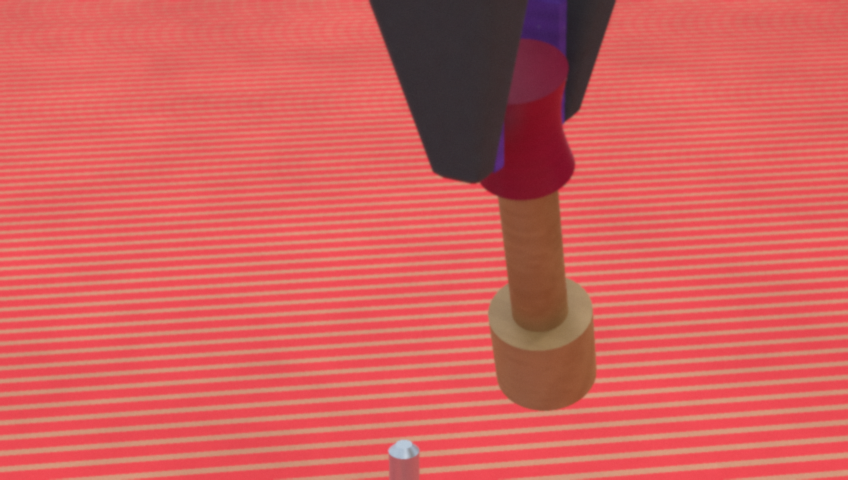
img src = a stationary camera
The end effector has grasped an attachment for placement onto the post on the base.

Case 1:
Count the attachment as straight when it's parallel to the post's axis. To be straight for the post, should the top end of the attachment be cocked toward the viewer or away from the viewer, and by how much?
Away from the viewer, 21°

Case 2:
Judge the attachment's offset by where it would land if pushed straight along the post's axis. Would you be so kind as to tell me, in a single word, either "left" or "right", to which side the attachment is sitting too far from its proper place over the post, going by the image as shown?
right

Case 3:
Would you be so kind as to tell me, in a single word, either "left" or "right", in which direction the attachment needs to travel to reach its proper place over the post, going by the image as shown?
left

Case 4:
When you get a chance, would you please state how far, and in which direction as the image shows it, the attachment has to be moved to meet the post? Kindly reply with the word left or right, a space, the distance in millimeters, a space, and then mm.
left 24.5 mm

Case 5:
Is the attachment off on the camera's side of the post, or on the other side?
the camera's side

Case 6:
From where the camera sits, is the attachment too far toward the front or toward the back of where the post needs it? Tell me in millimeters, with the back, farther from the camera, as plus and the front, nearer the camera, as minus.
-1.8 mm

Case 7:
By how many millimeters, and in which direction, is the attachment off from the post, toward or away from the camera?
1.8 mm toward the camera

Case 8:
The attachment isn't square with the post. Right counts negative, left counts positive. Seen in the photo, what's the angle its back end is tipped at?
6°
